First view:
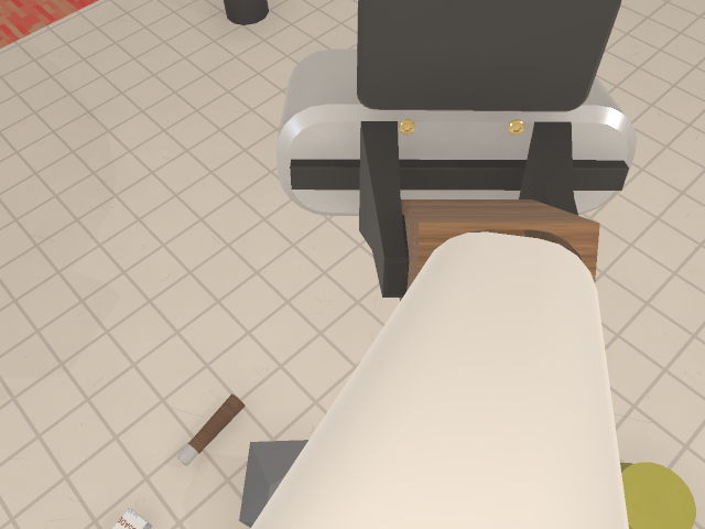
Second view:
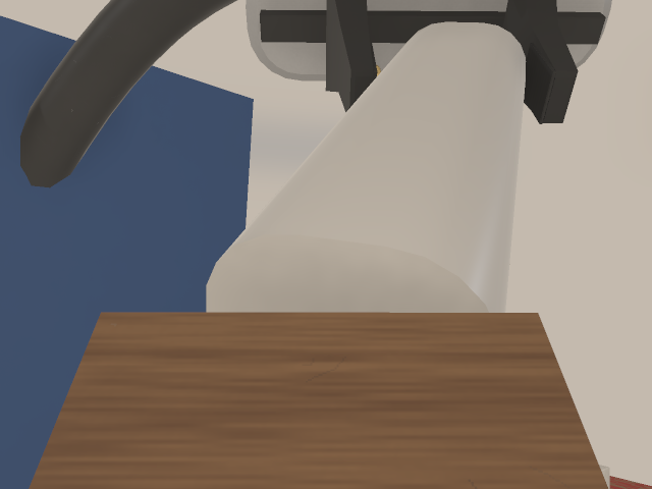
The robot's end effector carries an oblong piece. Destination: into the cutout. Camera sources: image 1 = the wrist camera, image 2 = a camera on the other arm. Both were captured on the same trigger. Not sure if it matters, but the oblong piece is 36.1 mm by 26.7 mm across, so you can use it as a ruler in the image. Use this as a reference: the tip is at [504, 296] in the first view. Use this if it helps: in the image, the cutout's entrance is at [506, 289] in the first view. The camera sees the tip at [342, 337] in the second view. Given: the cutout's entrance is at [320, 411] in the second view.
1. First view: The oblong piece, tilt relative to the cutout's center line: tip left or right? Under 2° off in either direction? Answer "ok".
Right
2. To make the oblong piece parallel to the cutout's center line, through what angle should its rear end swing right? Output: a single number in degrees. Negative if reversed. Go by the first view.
18
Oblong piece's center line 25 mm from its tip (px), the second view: [388, 234]
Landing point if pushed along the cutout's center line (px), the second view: [345, 406]
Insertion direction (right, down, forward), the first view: [0.00, -0.20, 0.98]
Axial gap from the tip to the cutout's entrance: 10 mm
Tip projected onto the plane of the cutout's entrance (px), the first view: [494, 285]
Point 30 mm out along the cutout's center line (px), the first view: [547, 331]
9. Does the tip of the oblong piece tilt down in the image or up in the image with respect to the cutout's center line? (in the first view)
Up
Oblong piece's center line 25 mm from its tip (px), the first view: [492, 348]
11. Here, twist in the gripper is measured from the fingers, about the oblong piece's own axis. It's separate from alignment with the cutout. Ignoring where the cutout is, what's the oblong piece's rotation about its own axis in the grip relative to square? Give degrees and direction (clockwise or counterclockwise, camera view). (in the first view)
2° clockwise
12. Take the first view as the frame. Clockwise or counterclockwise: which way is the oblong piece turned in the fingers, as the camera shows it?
clockwise
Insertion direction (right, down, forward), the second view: [0.01, 0.63, -0.78]
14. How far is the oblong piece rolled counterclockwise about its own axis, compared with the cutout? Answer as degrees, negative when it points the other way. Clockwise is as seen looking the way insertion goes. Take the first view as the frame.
-4
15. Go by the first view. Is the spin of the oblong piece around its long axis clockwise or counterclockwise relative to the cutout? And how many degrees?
4° clockwise
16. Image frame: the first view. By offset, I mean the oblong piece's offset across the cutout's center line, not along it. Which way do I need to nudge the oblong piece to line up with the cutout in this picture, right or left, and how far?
Right, 3 mm
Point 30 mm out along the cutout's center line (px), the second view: [320, 236]
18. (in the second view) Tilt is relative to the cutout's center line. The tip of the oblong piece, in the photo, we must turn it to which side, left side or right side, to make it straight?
right
